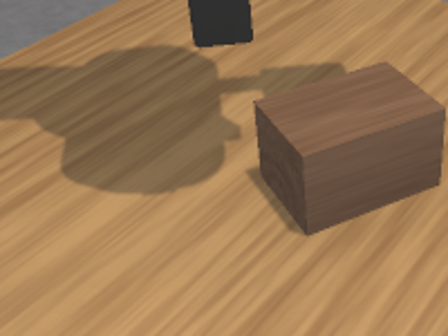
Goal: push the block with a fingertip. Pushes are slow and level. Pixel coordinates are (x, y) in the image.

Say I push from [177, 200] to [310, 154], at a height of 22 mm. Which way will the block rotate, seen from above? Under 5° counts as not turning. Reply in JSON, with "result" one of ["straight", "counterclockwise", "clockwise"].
{"result": "straight"}
